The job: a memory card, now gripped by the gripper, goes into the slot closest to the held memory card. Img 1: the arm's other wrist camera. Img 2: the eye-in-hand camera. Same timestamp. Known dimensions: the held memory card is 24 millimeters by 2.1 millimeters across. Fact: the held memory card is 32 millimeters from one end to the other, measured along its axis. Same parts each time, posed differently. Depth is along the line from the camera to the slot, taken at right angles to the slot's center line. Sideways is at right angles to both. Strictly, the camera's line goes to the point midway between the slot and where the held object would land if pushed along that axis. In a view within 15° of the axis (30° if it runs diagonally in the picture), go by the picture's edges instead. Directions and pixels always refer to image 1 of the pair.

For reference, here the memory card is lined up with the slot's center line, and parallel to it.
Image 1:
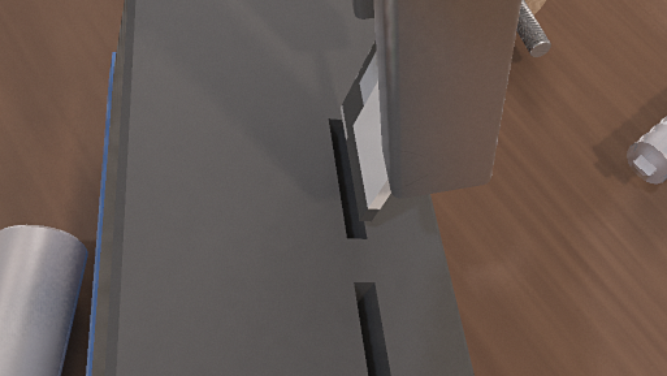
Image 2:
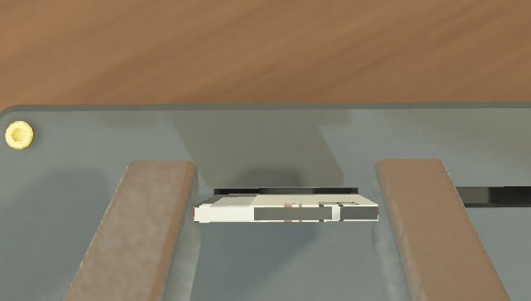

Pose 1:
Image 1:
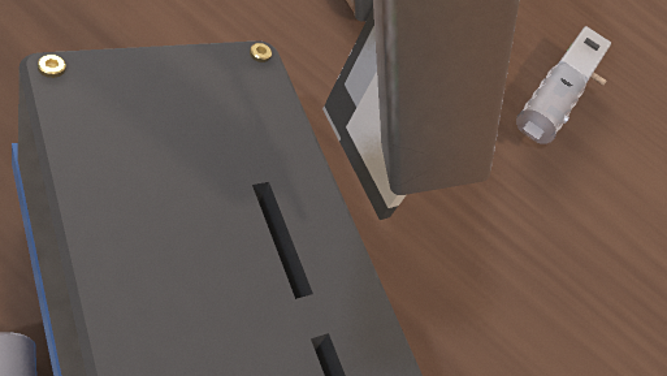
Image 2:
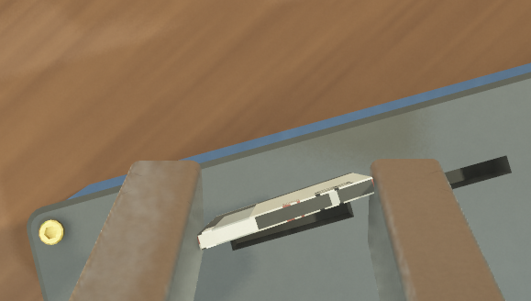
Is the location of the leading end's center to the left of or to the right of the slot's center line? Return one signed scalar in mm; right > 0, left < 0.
+4.9

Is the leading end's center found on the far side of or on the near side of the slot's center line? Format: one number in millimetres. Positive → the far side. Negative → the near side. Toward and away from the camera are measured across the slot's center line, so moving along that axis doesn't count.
+4.2

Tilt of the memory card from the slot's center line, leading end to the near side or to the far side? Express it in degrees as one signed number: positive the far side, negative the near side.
+0.2

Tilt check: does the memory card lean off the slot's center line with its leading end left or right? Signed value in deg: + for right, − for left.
-0.2

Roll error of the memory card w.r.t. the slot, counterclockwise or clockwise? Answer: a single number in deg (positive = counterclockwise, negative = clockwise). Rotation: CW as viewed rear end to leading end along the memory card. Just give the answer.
+2.6
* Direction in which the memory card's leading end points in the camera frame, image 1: [-0.40, 0.61, 0.69]

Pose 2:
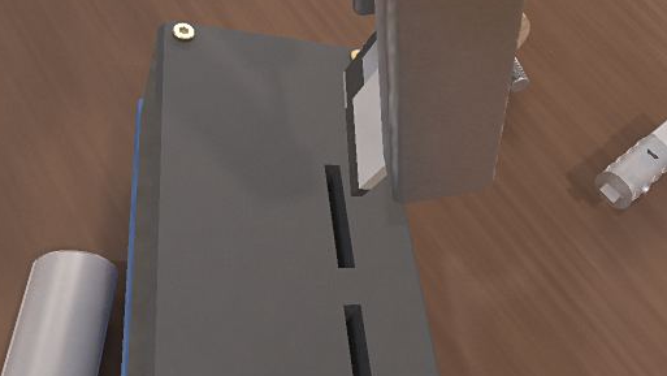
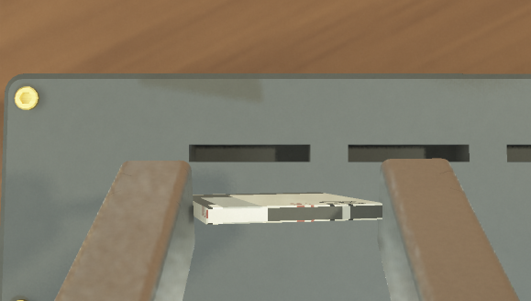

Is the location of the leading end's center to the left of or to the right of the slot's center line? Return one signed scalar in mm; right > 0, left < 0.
-5.9

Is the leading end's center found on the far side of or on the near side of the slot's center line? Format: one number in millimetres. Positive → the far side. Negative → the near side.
-5.8

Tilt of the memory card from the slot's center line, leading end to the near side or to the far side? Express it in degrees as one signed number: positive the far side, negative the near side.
+11.7

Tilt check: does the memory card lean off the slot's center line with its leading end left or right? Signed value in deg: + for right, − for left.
-7.1

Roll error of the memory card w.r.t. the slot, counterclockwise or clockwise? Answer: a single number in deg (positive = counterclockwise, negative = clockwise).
+0.4
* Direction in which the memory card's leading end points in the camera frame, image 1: [-0.43, 0.41, 0.81]

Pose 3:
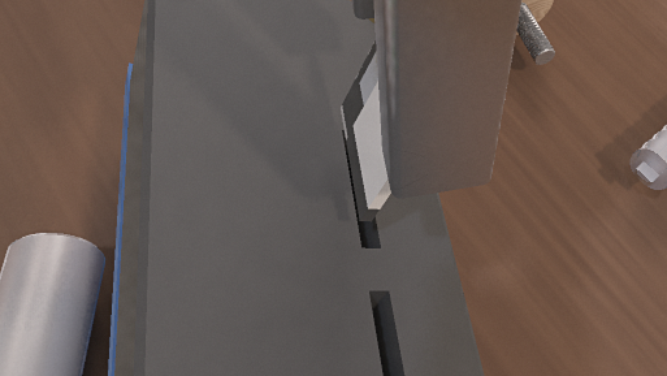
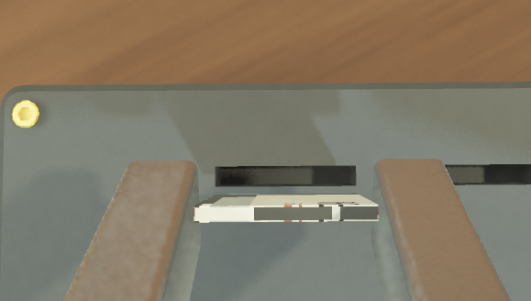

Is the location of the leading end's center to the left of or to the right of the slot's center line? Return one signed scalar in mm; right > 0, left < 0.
-3.2

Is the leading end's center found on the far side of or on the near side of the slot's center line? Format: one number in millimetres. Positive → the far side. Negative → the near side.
-2.2

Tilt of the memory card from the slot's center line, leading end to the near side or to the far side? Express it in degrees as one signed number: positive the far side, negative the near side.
0.0

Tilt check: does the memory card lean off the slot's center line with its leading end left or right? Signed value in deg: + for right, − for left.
0.0

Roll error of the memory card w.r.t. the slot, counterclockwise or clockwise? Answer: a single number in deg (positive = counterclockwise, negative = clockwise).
0.0
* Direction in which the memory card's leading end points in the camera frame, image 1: [-0.40, 0.61, 0.68]

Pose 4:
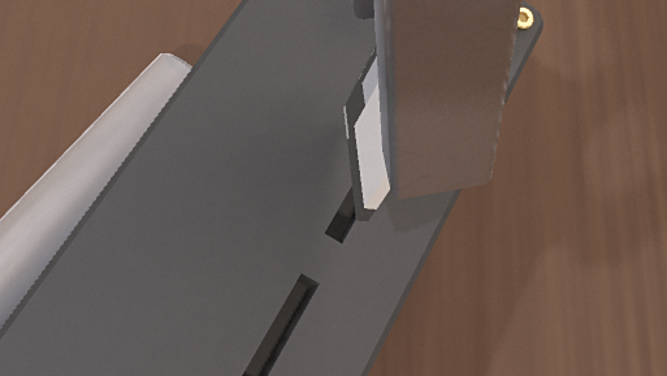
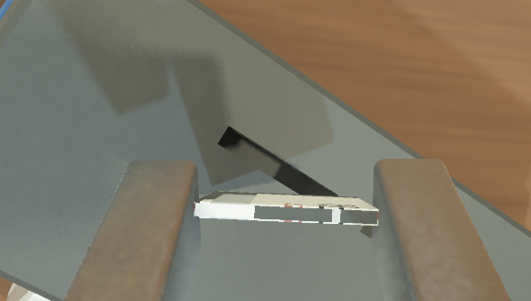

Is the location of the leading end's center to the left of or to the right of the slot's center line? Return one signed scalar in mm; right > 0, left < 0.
-3.7

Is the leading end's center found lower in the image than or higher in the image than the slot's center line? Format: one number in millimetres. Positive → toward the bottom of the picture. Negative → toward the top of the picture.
-1.2

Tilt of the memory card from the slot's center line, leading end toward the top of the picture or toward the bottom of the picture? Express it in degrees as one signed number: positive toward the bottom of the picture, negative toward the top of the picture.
+22.1

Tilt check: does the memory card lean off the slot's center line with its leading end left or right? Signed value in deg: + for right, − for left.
-9.4

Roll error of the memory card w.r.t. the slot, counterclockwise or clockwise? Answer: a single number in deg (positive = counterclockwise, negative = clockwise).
+29.3
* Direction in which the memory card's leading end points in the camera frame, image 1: [-0.40, 0.61, 0.68]
